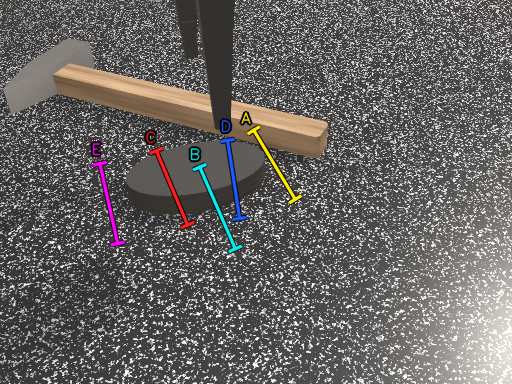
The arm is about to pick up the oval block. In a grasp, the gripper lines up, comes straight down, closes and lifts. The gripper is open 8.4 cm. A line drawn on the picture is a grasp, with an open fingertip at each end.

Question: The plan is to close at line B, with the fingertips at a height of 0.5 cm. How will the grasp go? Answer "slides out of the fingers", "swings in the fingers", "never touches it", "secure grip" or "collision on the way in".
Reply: collision on the way in
